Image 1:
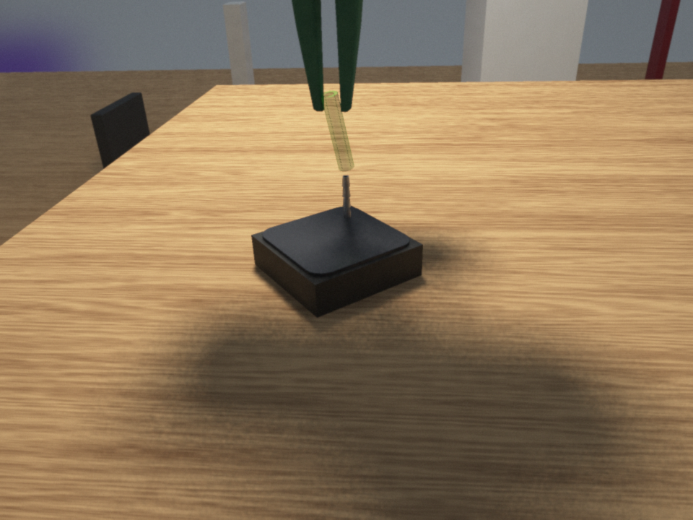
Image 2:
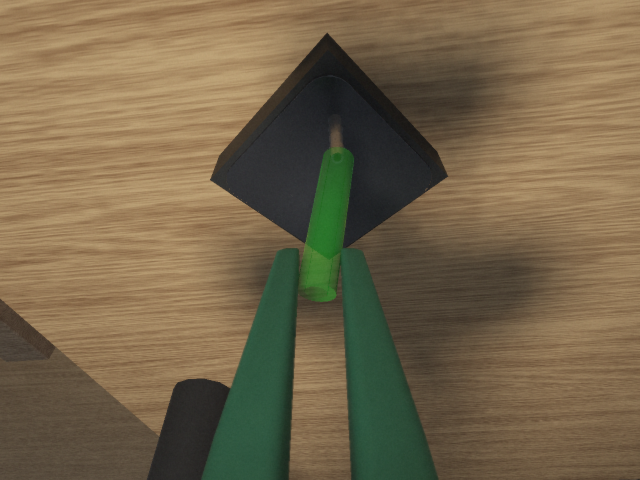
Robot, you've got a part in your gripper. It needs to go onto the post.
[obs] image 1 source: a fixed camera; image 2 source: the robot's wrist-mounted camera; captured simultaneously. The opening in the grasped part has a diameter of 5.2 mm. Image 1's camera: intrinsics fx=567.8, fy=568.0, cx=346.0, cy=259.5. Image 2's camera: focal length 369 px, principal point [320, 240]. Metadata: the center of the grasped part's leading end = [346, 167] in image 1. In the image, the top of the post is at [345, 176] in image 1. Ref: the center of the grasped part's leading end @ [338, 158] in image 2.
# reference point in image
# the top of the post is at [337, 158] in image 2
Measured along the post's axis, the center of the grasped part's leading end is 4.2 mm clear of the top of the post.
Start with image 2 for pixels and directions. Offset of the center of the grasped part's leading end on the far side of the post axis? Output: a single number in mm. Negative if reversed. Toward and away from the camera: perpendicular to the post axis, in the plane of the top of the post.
-2.4
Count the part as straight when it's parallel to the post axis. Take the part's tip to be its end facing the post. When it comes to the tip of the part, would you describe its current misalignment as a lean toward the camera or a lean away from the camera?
Toward
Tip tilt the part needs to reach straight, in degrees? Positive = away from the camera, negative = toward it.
+10°
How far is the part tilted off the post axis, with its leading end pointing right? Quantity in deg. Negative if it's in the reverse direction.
9
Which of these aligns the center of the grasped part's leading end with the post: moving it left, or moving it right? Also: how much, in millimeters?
Left, 0.4 mm
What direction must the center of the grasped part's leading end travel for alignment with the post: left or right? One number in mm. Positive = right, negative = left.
-0.4
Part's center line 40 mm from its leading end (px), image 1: [330, 101]
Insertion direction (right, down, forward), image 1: [0.03, 0.88, 0.48]
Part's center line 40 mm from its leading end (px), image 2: [318, 276]
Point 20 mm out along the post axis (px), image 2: [339, 198]
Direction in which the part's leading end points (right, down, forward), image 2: [0.14, -0.81, 0.58]
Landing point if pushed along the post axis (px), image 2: [338, 151]
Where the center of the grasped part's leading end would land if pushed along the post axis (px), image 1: [346, 174]
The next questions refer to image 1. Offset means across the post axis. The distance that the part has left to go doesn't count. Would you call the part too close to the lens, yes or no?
No
